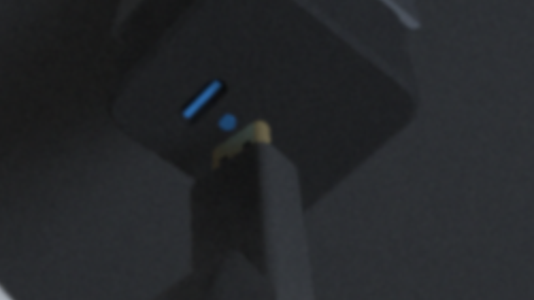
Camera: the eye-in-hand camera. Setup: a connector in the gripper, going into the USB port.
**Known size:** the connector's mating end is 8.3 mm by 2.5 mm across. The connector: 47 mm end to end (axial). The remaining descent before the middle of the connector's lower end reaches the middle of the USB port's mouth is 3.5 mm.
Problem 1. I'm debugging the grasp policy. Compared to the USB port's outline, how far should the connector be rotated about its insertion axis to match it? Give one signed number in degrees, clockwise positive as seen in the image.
-9°
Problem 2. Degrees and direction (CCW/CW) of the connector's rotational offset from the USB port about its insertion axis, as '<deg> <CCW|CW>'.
9 CW
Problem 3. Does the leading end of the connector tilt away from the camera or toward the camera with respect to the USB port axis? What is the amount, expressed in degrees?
Toward, 3°
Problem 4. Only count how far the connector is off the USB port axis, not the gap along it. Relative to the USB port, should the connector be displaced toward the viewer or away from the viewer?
Toward the viewer
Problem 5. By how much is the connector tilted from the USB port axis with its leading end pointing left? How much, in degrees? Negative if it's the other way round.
+5
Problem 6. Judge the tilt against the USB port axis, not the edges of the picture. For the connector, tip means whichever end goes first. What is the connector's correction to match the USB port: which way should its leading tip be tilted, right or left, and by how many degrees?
Right, 5 degrees
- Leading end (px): [240, 140]
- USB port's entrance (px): [201, 103]
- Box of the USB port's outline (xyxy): [175, 78, 227, 126]
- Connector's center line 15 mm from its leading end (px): [245, 226]
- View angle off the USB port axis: 34°
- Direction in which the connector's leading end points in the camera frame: [-0.06, -0.60, 0.80]
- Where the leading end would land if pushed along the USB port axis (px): [241, 124]
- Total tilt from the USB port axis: 5°
